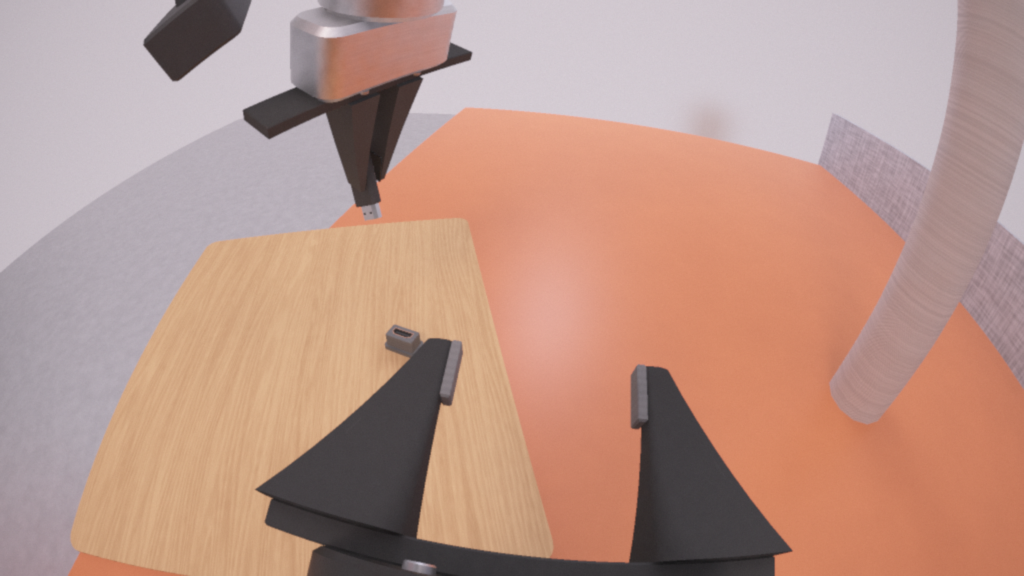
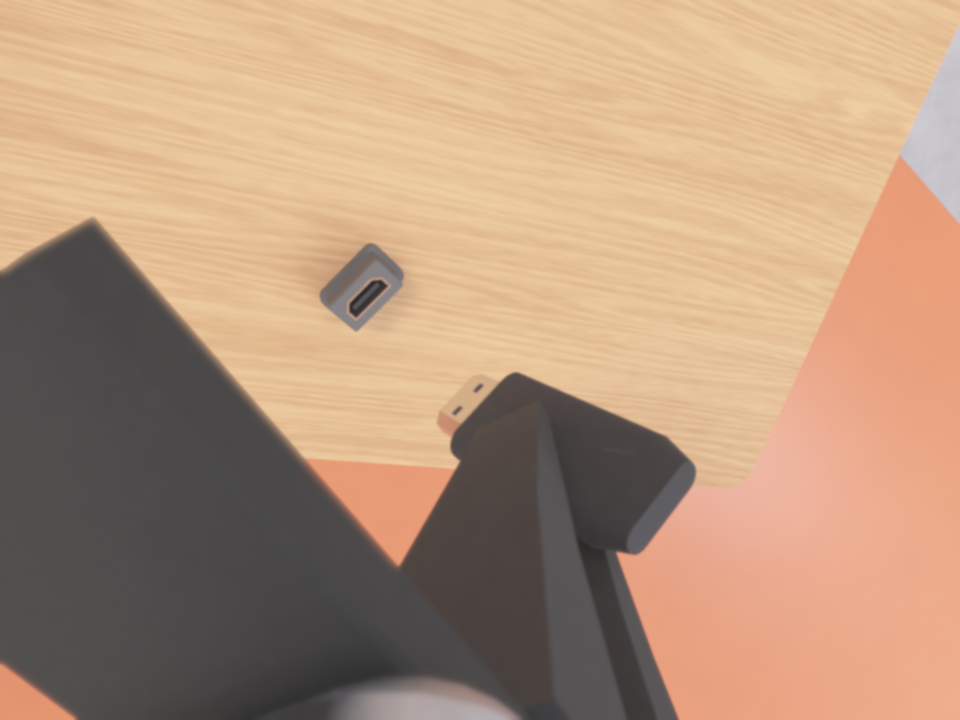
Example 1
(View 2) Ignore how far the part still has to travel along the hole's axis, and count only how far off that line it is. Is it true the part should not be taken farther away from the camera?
No
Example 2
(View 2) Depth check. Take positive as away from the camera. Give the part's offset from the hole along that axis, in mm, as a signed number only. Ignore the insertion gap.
-4
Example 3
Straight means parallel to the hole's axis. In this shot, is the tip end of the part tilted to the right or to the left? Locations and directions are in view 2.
It's tilted to the left.
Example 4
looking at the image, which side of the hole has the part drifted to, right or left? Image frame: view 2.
right
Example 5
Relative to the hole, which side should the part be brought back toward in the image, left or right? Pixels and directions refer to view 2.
Left
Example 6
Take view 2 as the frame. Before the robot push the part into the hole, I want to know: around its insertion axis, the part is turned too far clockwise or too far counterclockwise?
Too far clockwise
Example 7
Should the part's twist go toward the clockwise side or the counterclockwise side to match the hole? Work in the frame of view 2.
counterclockwise
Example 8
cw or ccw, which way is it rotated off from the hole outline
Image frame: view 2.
cw
